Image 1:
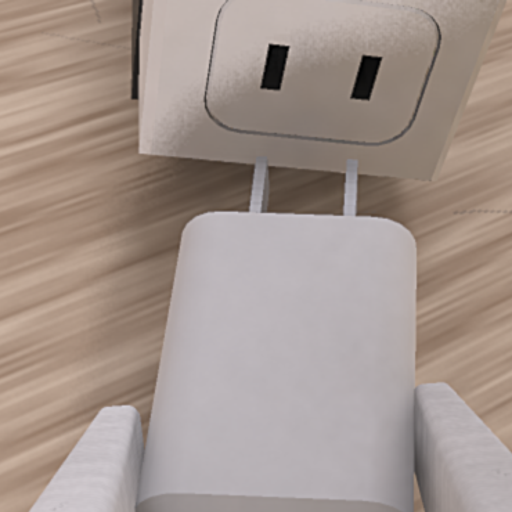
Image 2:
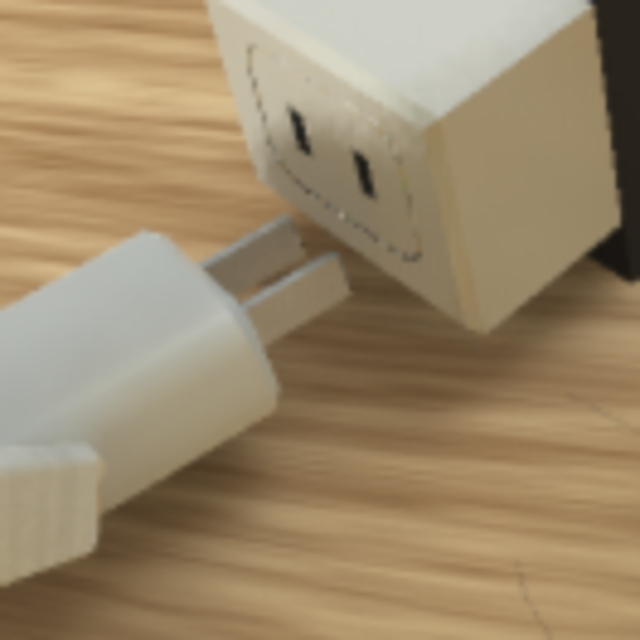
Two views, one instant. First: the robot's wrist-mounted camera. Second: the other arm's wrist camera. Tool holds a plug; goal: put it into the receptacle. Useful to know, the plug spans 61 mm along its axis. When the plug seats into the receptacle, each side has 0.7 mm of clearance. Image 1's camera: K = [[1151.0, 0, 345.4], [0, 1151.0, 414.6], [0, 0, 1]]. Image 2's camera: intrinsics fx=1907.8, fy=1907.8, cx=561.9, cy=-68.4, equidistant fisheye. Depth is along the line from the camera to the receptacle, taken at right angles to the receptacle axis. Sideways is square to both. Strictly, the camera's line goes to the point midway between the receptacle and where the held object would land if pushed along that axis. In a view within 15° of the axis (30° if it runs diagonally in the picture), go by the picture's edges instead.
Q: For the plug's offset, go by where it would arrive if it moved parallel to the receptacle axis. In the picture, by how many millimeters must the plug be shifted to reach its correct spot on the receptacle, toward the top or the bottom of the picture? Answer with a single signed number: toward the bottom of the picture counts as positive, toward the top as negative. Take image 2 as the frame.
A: -9 mm
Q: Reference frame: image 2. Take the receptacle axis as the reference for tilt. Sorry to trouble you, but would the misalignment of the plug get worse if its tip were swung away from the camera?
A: No
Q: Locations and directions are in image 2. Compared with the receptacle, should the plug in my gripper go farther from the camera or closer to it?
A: It should go closer to the camera.
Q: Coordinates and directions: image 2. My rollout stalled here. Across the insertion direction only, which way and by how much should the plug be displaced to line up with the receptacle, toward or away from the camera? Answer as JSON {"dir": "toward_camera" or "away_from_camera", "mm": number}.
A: {"dir": "toward_camera", "mm": 9}
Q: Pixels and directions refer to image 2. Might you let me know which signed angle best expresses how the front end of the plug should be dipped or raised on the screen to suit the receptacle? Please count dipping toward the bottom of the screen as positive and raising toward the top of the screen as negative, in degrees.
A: -6°
